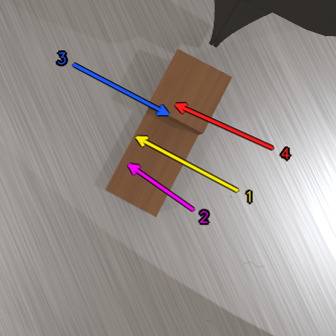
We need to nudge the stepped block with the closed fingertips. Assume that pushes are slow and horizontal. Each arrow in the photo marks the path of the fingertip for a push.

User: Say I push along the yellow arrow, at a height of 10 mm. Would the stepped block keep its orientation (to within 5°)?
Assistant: No.
